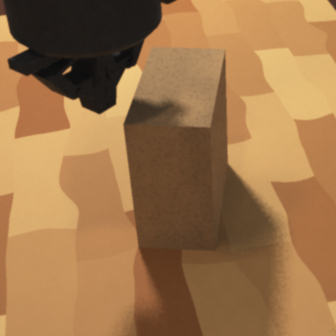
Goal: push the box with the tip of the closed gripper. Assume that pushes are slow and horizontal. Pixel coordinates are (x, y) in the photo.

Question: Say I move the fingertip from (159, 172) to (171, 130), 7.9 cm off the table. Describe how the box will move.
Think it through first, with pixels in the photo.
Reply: In the photo, it goes mostly up.
The center of mass is at (182, 146). Projected to the push's height, it's at (179, 99).
The push's line passes through the center of mass.
Pushing up, through the center of mass, slides it with almost no turn.
Answer: It slides along with almost no turn.
